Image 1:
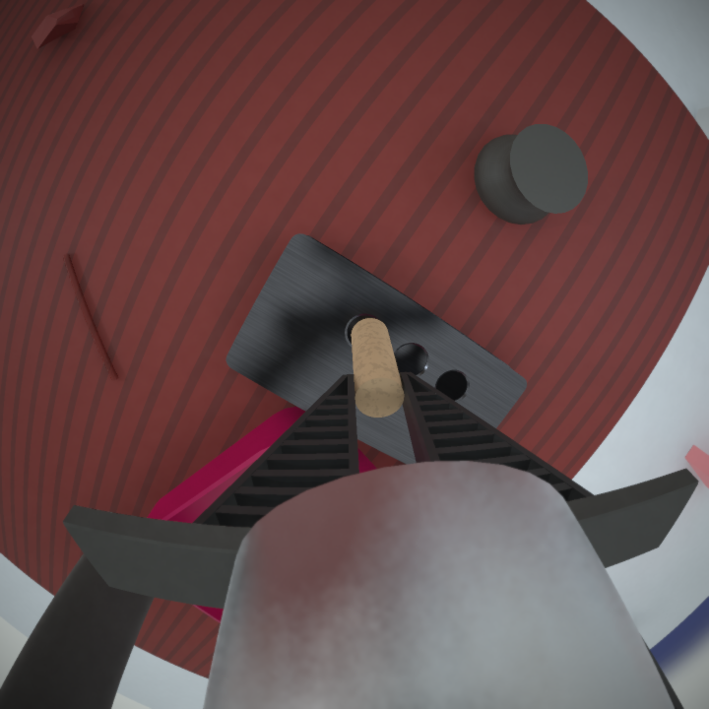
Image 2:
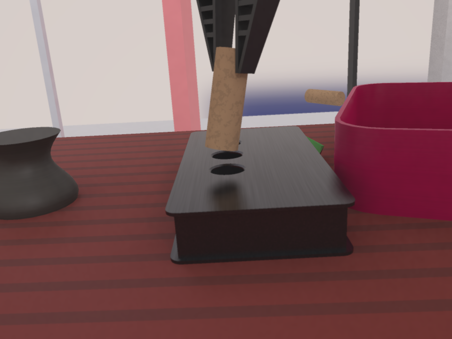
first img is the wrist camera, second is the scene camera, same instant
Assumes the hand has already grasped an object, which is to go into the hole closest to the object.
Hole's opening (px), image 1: (364, 333)
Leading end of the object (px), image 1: (369, 335)
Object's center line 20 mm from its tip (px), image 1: (373, 358)
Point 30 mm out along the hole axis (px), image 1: (368, 351)
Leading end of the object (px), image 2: (221, 148)
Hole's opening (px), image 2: (227, 169)
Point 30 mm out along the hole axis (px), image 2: (223, 107)
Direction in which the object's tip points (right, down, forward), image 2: [-0.12, 0.98, 0.18]
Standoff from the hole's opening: 10.6 mm
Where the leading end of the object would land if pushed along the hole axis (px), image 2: (222, 168)
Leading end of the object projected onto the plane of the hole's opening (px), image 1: (368, 329)

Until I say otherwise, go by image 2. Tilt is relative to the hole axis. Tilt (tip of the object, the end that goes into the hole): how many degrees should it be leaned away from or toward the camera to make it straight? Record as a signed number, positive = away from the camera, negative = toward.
7.3°

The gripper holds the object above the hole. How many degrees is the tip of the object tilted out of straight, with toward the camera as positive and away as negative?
+7.3°

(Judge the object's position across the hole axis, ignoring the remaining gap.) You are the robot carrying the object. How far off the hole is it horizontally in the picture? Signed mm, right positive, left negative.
-2.3 mm

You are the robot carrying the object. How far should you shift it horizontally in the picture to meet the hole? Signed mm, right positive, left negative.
+2.3 mm

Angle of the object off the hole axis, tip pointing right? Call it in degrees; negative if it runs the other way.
-10.5

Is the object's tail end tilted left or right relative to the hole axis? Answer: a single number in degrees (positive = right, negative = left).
10.5
